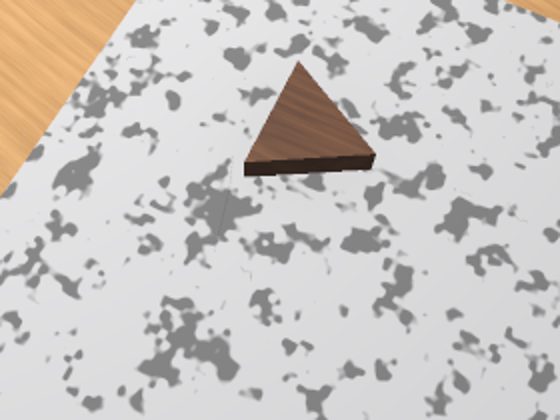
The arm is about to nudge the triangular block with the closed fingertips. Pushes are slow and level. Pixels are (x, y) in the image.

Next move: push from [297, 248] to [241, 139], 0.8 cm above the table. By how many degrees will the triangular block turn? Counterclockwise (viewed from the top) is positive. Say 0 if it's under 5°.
-35
